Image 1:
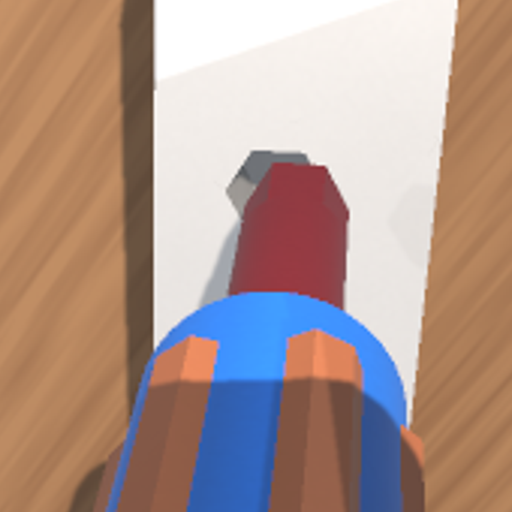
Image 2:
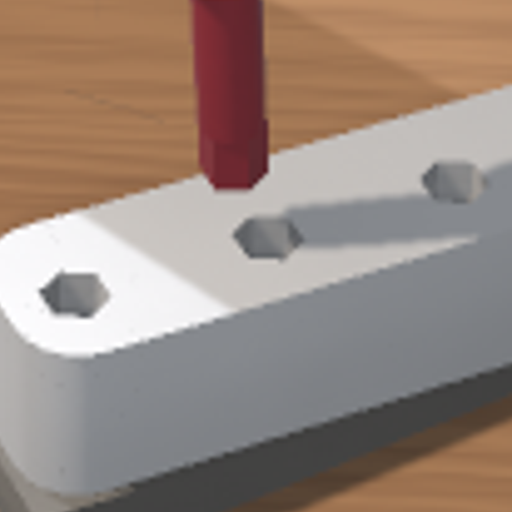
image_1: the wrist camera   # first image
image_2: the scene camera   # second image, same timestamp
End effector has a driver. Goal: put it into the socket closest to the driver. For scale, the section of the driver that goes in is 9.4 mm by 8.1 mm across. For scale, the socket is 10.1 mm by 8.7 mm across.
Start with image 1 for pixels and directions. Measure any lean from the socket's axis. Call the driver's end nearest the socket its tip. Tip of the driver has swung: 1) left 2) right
2

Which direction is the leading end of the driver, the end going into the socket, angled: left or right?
right

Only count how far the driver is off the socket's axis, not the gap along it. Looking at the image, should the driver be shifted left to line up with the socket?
Yes

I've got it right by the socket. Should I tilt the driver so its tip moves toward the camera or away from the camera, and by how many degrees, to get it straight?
Tip toward the camera, 5°

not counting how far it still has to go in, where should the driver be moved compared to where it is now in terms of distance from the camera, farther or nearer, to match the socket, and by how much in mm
farther, 4.6 mm

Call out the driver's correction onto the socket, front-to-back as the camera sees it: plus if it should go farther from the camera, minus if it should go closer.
+4.6 mm

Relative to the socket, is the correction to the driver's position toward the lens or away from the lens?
Away from the lens
